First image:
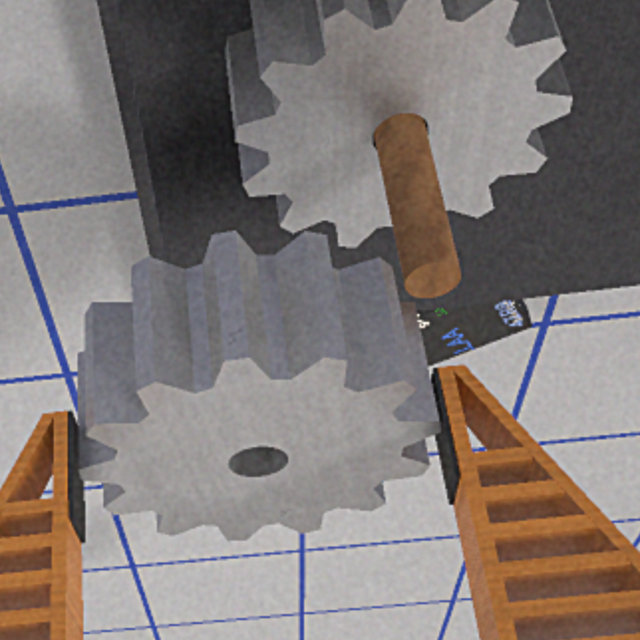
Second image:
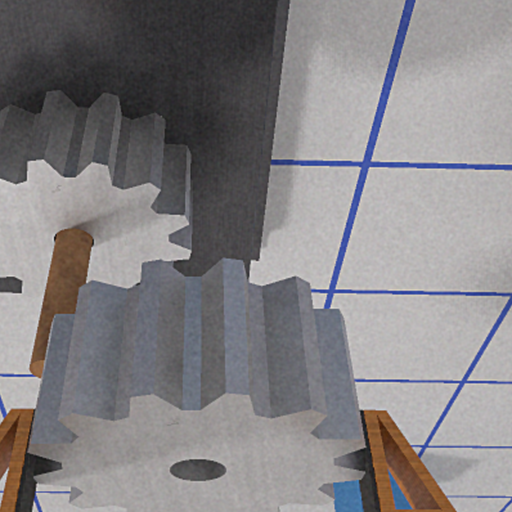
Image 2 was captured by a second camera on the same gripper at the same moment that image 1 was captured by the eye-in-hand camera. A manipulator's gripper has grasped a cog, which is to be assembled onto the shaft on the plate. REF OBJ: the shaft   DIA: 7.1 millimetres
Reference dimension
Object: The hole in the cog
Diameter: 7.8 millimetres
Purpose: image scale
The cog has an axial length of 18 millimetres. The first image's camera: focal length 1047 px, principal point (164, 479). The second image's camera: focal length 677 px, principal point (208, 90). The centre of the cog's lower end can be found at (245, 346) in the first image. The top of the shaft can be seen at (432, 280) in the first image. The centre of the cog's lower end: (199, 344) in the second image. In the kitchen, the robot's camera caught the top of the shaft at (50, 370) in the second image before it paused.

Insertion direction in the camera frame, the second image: [0.00, -0.65, 0.76]
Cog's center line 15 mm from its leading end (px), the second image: (198, 444)
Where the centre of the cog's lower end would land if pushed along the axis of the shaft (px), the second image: (199, 343)
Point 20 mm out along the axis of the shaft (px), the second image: (26, 504)
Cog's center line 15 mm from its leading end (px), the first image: (255, 439)
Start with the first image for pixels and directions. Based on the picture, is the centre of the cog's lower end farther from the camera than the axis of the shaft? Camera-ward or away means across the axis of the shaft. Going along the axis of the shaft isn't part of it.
Yes
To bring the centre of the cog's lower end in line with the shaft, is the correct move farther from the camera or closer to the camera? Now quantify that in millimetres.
Closer, 6 mm
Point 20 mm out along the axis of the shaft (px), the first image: (462, 411)
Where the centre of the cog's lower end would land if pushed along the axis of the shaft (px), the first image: (245, 345)
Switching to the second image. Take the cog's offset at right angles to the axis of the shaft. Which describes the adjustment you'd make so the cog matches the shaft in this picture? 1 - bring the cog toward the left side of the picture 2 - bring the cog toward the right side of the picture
1
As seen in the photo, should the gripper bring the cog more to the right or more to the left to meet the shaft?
It should bring it more to the left.
